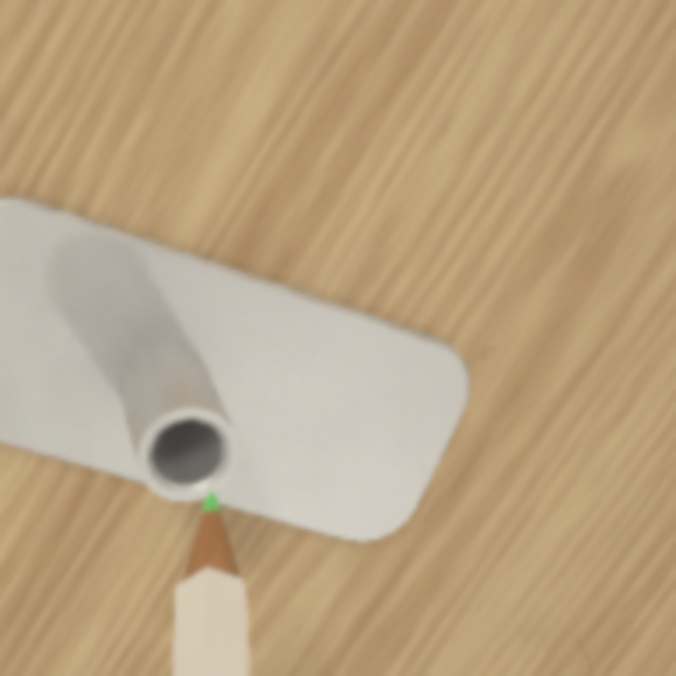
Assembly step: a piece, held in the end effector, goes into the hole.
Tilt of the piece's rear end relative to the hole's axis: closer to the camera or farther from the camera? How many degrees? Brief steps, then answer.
Leading end at (211, 495)
30 mm back along its center line: (212, 630)
If it were straight, that would be at (251, 604)
The difference has a component of 14.2 px farther from the camera
At about 6.37 px/mm, that's 14.2 / 6.37 = 2.2 mm
Its rear end leans asin(2.2 / 30) = 4° that way, so its leading end points closer to the camera
Answer: 4° farther
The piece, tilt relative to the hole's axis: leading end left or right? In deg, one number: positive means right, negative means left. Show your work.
Leading end at (211, 495)
30 mm back along its center line: (212, 630)
If it were straight, that would be at (251, 604)
The difference has a component of 45.8 px left
At about 7.63 px/mm, that's 45.8 / 7.63 = 6.0 mm
Its rear end leans asin(6.0 / 30) = 12° that way, so its leading end points right
Answer: +12
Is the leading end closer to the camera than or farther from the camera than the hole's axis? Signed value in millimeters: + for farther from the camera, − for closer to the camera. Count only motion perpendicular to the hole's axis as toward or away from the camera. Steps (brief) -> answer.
Leading end at (211, 495), hole at (188, 455)
Gap along the axis ≈ 22.2 mm
Pushed straight in, it lands at (189, 432)
Its miss has a component of 21.1 px closer to the camera
Scale that way ≈ 5.2 px/mm
Offset = 21.1 / 5.2 = 4.1 mm
Answer: -4.1
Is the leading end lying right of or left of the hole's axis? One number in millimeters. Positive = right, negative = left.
+1.4
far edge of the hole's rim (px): (199, 485)
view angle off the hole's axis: 28°
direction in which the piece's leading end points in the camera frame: [0.01, -0.47, 0.88]
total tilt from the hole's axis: 12°
